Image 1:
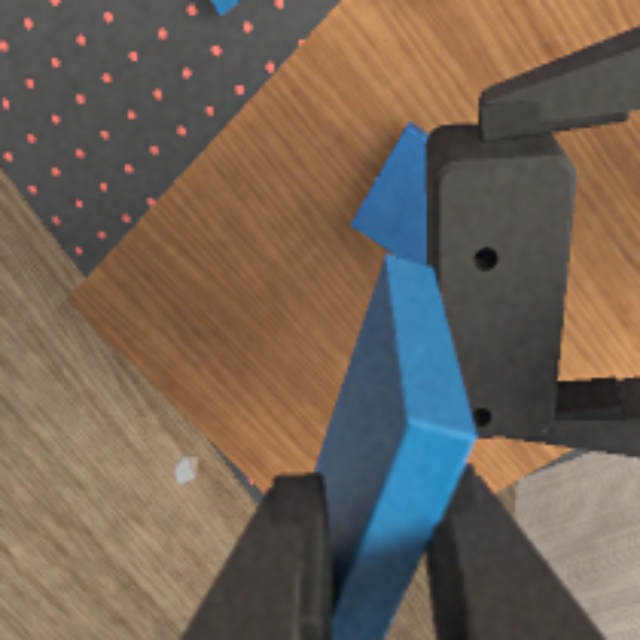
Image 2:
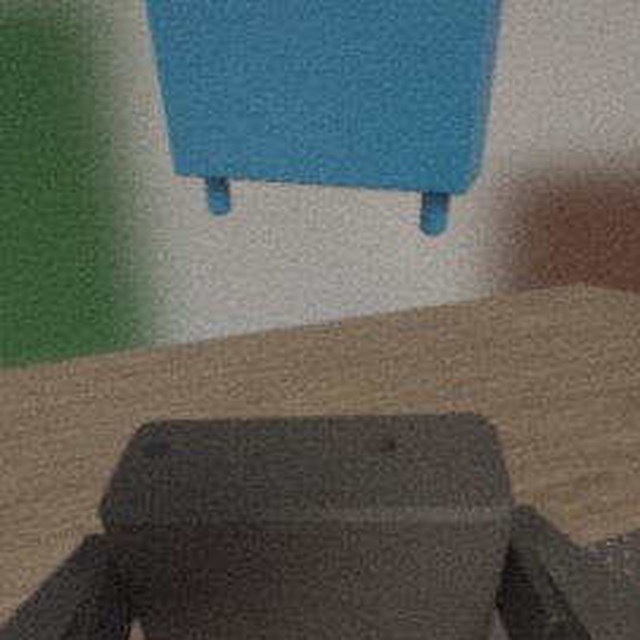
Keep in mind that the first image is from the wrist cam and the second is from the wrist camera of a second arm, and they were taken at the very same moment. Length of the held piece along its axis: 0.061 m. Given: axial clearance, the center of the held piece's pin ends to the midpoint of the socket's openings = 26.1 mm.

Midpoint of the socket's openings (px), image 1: (483, 343)
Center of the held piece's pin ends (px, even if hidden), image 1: (364, 368)
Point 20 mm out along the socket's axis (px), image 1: (493, 388)
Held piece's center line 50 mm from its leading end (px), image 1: (373, 530)
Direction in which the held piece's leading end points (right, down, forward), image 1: [-0.03, -0.59, 0.81]
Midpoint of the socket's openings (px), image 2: (266, 447)
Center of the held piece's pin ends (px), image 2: (320, 221)
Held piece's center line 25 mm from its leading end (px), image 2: (314, 19)
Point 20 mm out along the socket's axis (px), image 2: (251, 327)
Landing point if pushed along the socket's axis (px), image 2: (326, 372)
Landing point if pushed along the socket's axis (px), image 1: (366, 311)
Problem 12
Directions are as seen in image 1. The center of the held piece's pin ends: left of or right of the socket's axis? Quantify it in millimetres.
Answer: Left, 24.1 mm
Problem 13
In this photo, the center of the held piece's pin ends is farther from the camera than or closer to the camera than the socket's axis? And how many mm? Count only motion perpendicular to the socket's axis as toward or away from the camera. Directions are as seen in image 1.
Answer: Closer, 10.7 mm
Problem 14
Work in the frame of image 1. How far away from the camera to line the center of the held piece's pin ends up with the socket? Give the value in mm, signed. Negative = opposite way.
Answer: +10.7
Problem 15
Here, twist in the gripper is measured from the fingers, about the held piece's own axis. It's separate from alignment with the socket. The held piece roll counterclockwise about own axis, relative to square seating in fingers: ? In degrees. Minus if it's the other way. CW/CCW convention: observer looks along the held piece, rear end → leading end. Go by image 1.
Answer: -21
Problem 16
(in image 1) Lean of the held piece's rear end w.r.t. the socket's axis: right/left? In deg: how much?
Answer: Right, 2 degrees
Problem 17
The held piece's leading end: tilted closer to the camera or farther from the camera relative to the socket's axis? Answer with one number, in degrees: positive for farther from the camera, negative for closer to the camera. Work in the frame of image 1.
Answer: +1
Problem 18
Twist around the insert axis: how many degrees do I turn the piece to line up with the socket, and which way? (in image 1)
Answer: 21°, counterclockwise
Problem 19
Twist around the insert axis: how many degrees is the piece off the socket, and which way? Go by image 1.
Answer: 21°, clockwise
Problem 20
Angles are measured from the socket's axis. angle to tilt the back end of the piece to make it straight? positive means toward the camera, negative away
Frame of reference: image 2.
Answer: -2°
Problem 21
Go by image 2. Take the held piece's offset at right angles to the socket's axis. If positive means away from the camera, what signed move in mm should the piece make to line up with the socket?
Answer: -23.6 mm
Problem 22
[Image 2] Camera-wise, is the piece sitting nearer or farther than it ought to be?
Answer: farther
